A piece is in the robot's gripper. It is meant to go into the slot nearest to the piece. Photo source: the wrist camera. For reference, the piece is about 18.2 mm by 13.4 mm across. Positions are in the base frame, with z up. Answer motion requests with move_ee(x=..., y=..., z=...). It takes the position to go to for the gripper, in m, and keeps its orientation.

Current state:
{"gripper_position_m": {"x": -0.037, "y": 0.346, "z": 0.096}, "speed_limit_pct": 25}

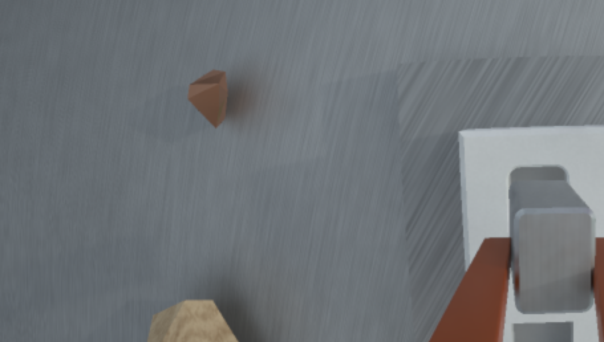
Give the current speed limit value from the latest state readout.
25%
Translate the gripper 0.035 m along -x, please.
move_ee(x=-0.072, y=0.346, z=0.096)
